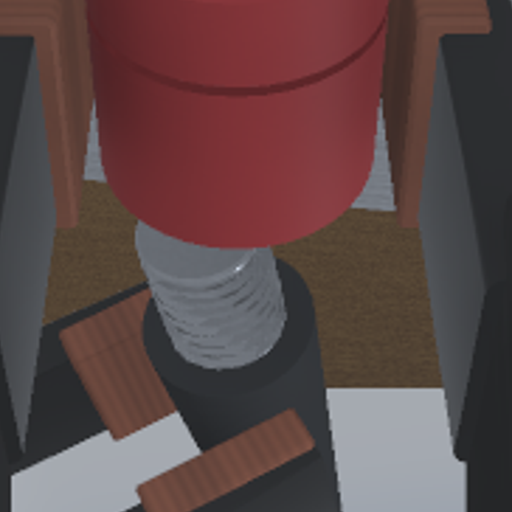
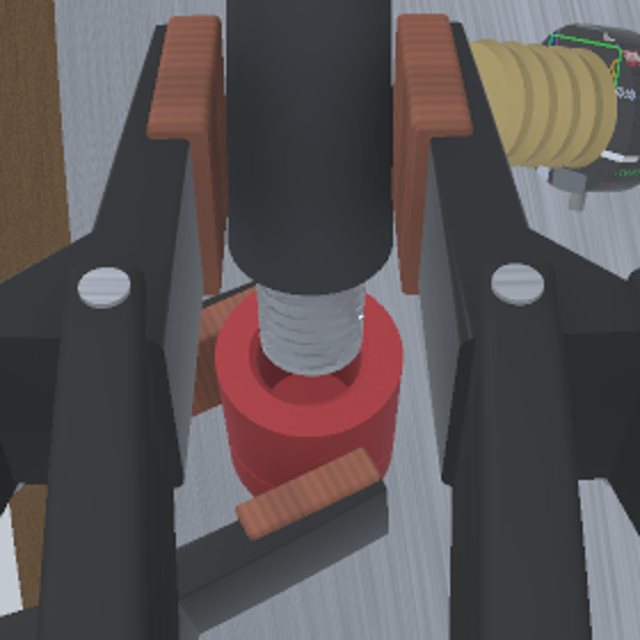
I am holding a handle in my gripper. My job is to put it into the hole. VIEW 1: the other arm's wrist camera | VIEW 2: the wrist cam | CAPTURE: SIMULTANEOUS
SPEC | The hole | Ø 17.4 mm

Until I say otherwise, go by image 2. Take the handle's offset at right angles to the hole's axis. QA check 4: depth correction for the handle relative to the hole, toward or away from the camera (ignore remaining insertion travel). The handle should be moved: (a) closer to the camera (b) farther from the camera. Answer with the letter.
b
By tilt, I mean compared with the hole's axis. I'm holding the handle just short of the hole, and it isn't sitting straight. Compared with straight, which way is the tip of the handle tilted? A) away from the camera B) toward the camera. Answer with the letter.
B
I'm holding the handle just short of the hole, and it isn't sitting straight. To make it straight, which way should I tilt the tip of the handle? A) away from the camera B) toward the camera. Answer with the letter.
A
